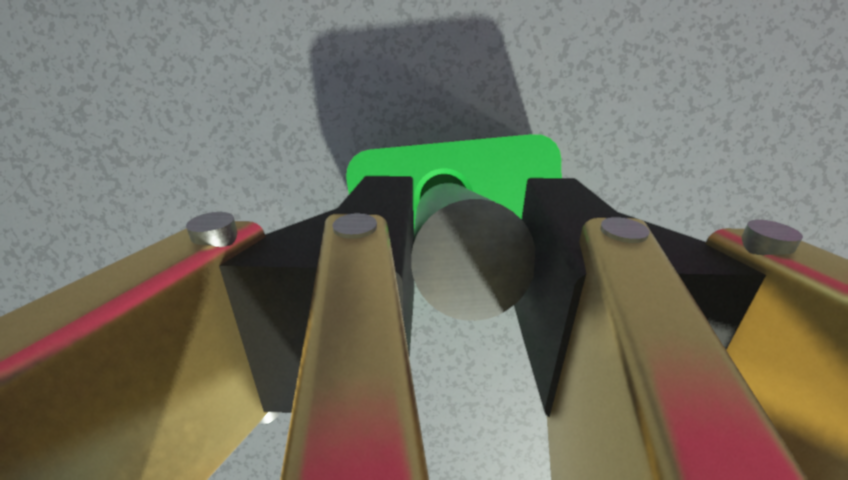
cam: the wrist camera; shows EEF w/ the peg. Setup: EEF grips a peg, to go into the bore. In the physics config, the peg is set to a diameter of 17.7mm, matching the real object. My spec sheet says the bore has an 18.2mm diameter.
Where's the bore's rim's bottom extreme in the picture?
[443, 223]
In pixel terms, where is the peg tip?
[448, 215]
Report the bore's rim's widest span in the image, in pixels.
50 px
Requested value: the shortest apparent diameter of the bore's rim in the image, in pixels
49 px
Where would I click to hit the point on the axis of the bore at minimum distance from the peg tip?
[448, 215]
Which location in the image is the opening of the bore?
[444, 198]
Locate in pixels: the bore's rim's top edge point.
[444, 173]
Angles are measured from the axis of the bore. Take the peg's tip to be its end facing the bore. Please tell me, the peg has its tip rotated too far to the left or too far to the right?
Too far to the left.
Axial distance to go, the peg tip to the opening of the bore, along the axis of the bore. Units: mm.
Can't tell exactly from nearly end-on: about 33 to 49 mm. A side view would settle it.
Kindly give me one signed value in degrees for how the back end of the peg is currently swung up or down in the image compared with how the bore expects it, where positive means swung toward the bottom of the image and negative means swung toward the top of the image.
-2.6°
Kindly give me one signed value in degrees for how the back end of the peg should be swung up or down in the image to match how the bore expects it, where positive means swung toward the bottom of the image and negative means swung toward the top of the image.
+2.6°
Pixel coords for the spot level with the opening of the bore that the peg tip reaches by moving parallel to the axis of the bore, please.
[444, 198]
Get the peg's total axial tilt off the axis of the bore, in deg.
3.1 deg
